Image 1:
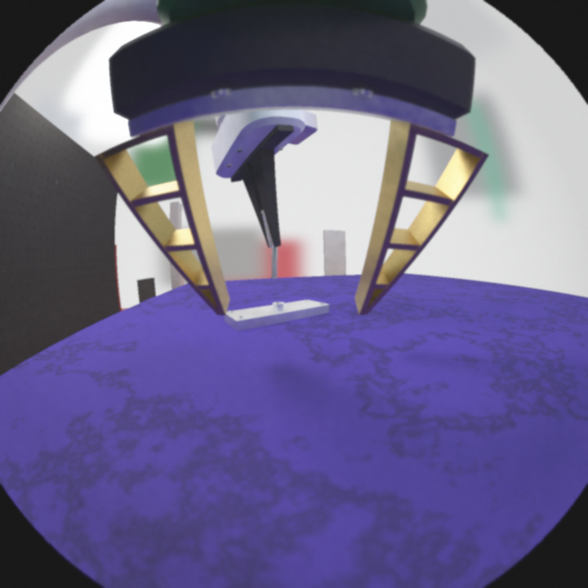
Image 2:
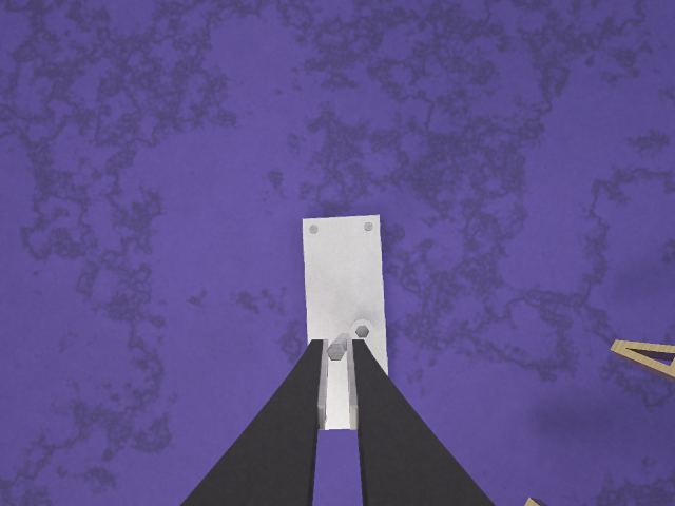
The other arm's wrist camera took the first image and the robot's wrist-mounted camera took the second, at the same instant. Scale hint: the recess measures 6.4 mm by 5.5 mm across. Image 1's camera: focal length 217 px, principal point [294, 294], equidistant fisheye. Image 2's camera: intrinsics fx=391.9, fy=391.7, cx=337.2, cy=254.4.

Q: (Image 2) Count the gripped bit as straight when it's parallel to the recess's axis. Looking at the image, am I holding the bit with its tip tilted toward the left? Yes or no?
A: No
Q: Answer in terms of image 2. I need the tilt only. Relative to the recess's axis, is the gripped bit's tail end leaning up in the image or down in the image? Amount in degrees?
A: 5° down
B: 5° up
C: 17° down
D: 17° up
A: B
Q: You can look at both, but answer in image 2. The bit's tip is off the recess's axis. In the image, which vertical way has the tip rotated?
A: Down
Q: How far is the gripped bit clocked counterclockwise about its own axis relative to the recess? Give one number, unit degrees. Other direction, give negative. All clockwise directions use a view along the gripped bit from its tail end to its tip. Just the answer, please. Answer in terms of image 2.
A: -3
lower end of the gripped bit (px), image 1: [274, 278]
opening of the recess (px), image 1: [278, 303]
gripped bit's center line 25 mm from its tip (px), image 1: [274, 252]
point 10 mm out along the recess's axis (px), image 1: [278, 292]
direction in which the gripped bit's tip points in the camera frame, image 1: [-0.01, 1.00, 0.05]
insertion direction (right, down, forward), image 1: [0.03, 0.99, 0.15]
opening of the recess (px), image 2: [362, 331]
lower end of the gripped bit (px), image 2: [345, 339]
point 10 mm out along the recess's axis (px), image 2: [363, 335]
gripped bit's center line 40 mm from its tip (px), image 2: [336, 351]
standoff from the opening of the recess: 22.0 mm
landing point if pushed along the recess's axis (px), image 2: [345, 330]
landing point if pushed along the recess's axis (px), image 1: [275, 301]
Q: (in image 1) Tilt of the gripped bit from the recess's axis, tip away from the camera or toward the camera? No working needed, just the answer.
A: toward
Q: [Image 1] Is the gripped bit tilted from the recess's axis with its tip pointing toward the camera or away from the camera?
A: toward
